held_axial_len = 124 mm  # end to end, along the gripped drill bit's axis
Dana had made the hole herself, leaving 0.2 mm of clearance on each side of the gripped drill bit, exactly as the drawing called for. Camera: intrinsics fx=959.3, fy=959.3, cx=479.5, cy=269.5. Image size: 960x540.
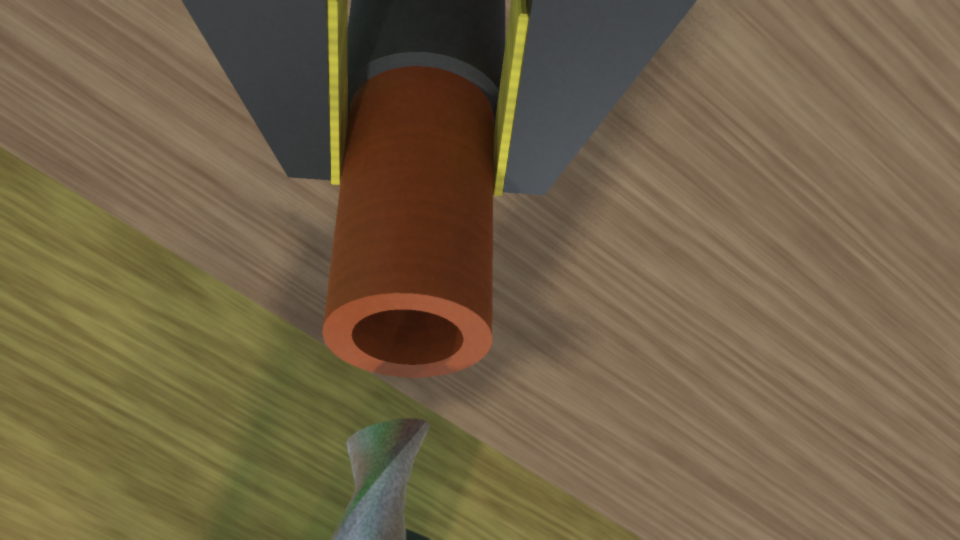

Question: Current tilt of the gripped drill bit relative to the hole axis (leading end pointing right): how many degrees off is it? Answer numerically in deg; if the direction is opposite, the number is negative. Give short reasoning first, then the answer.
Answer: Leading end at [387, 434]
10 mm back along its center line: [376, 526]
If it were straight, that would be at [380, 526]
The difference has a component of 4.2 px left
At about 9.97 px/mm, that's 4.2 / 9.97 = 0.4 mm
Its back end leans asin(0.4 / 10) = 2° that way, so its leading end points right
So: 2
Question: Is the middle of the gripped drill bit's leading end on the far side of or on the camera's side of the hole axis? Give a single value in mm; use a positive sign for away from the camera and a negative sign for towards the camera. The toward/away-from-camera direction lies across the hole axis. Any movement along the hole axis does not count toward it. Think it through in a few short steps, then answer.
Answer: Leading end at [387, 434], hole at [407, 338]
Gap along the axis ≈ 9.4 mm
Pushed straight in, it lands at [392, 357]
Its miss has a component of 19.7 px away from the camera
Scale that way ≈ 4.41 px/mm
Offset = 19.7 / 4.41 = 4.5 mm
So: 4.5
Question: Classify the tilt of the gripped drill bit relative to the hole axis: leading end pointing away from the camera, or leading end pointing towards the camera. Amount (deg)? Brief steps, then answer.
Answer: If it were straight, the gripped drill bit would be seen about 66° from end-on
It's seen about 65° from end-on
Its back end leans 66 - 65 = 1° towards the camera, so its leading end points away from the camera
So: away, 1 degree
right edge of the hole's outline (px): [463, 341]
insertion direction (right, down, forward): [0.01, -0.83, 0.56]
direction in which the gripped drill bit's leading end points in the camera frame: [0.05, -0.82, 0.57]
